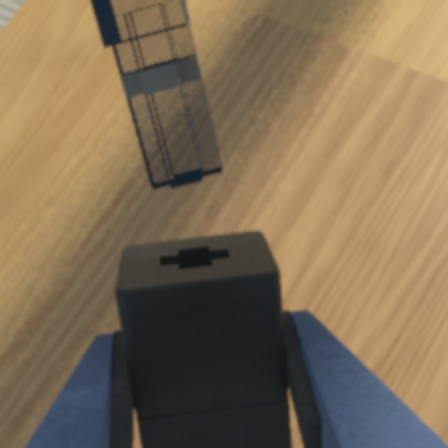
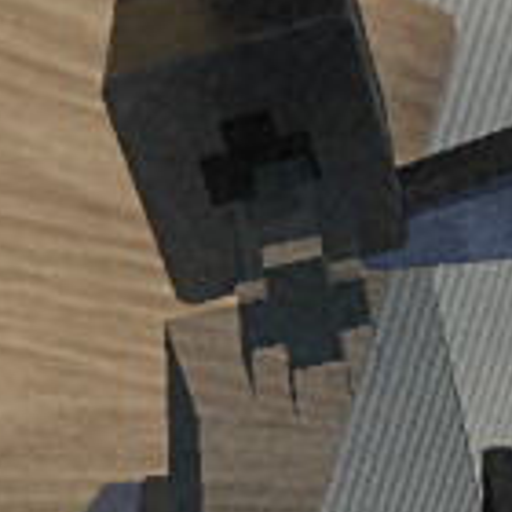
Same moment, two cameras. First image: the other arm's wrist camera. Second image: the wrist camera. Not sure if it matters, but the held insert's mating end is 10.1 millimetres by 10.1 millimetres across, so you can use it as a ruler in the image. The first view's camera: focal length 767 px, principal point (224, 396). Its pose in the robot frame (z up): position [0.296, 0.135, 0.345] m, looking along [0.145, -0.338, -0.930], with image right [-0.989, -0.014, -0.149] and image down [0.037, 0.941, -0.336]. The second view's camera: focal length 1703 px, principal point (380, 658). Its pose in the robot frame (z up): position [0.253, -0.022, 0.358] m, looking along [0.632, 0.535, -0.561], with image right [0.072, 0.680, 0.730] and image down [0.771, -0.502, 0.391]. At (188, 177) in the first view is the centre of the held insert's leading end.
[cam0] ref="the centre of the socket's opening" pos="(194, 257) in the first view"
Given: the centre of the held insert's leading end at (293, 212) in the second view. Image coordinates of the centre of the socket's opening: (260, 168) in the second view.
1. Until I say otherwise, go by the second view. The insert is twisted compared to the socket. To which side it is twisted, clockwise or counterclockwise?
Clockwise
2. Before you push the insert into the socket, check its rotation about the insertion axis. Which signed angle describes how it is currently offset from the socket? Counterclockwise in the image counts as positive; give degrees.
-3°
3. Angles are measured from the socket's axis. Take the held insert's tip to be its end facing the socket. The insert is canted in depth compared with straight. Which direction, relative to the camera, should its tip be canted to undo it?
Away from the camera
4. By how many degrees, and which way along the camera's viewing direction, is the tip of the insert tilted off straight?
8° toward the camera
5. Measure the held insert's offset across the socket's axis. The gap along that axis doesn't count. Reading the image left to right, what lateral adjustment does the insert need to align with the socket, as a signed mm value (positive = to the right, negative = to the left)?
-2.8 mm
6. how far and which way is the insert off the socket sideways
2.8 mm right
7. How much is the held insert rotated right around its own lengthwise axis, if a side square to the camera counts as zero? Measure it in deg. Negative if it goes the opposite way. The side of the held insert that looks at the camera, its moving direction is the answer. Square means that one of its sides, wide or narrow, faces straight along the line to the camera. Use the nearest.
-7
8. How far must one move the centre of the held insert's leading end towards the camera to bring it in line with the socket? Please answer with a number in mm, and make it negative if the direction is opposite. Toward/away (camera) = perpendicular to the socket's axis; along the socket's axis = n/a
-1.1
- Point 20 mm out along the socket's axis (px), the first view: (177, 116)
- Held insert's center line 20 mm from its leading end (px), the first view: (148, 22)
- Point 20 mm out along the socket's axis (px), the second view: (263, 267)
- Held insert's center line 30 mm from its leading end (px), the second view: (321, 435)
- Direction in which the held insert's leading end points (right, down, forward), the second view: [-0.10, -0.73, 0.68]
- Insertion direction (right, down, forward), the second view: [-0.07, -0.63, 0.77]
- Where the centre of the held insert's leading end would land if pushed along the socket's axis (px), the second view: (289, 155)
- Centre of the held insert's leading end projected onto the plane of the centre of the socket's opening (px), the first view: (198, 262)
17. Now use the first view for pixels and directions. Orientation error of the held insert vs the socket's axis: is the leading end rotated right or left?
Right
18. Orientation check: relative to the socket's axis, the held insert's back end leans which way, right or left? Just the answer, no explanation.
Left
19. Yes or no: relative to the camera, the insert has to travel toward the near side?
No
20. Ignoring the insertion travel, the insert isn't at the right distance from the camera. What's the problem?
It's too close to the camera.
